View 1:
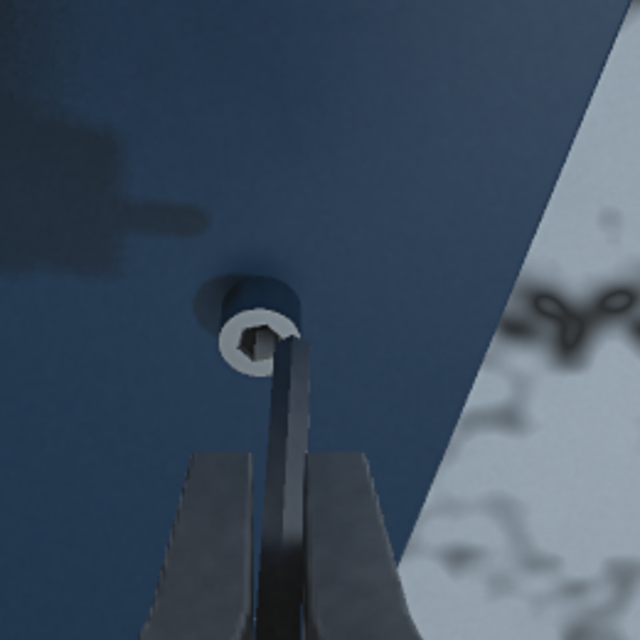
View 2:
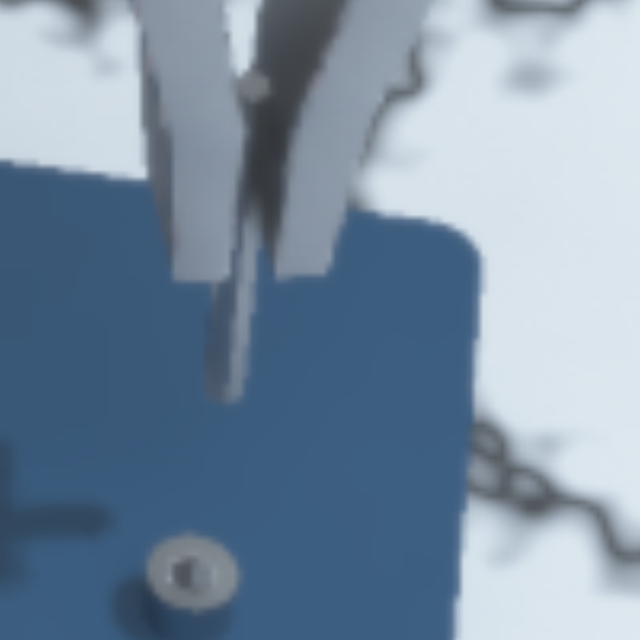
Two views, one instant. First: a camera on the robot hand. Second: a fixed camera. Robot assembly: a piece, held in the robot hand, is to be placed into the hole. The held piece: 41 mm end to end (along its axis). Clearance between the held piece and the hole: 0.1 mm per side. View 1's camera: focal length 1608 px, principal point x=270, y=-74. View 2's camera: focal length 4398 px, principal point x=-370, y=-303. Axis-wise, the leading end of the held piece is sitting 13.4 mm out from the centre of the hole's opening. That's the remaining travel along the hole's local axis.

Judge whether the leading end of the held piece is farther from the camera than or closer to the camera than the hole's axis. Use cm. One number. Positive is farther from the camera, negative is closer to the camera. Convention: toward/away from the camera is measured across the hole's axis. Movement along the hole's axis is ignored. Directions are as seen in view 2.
1.0

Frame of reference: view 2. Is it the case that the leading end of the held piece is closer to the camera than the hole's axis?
no

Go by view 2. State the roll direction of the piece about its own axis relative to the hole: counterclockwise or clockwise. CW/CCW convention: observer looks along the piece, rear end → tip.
counterclockwise

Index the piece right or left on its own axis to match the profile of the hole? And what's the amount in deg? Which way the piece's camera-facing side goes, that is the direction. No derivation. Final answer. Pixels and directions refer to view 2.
16 degrees left
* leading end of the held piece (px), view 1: x=292, y=349
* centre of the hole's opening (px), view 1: x=259, y=343
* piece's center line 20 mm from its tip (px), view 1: x=284, y=513
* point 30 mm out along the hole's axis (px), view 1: x=248, y=570
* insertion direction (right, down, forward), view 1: [0.03, -0.40, 0.92]
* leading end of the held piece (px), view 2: x=222, y=390
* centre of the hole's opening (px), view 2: x=192, y=572
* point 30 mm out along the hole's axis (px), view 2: x=218, y=358
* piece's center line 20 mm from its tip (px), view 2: x=236, y=245
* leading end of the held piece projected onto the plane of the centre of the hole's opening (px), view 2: x=211, y=484
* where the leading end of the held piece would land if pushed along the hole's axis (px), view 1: x=294, y=262
